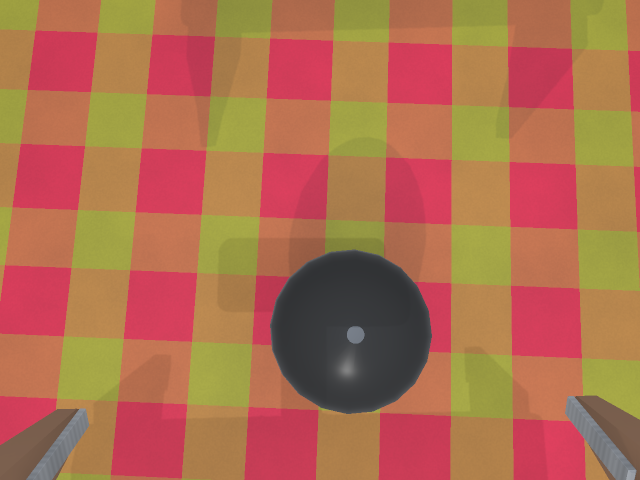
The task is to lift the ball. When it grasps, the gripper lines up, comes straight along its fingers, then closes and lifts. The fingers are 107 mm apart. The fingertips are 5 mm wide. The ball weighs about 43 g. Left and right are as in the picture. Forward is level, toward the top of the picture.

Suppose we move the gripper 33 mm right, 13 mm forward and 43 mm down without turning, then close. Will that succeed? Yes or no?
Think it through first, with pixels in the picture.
Open fingertips: (262, 341) and (598, 332)
Their height above the table: 29 mm
Way in: clear.
The fingers overlap it by 22 mm from their tips.
Width at the pads: 49 mm
Once gripped, the pads press on it about 15° from head-on.
Weight: about 43 g
Center of mass: (350, 329)
The pads can hold that.
Answer: Yes

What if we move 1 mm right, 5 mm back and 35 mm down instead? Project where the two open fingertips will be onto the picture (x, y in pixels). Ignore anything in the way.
(148, 404) and (507, 395)
